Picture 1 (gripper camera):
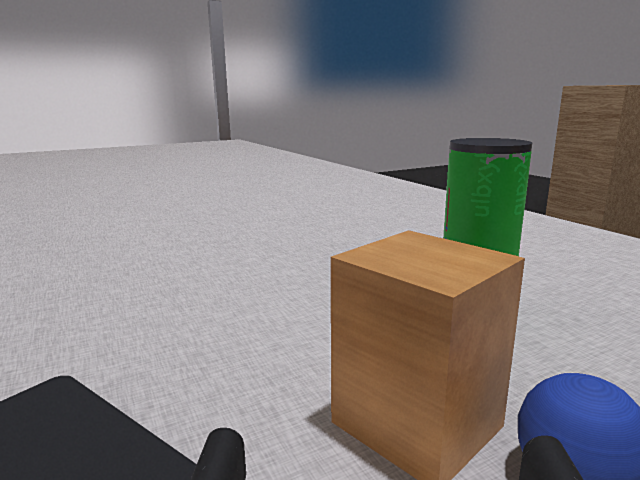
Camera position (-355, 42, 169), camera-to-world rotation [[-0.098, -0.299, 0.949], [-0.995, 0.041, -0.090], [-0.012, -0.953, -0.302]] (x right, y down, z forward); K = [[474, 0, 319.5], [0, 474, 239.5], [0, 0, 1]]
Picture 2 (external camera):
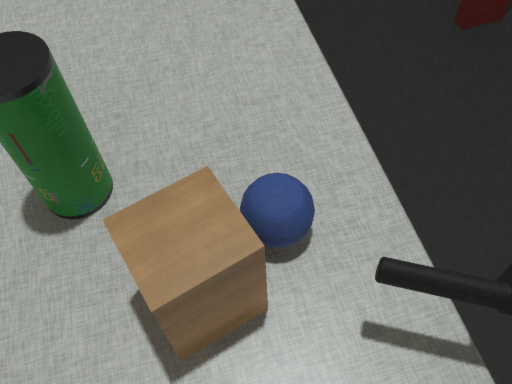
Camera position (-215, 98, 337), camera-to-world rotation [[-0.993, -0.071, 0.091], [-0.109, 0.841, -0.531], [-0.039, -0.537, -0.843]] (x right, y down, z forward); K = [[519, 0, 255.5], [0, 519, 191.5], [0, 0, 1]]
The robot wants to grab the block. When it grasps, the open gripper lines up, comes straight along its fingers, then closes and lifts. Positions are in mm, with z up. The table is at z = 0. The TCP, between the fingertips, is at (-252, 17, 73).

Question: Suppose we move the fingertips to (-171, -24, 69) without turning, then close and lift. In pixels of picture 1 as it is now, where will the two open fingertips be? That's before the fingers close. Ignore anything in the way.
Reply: (348, 322) and (516, 324)

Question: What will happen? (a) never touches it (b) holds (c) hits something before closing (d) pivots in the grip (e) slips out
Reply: e
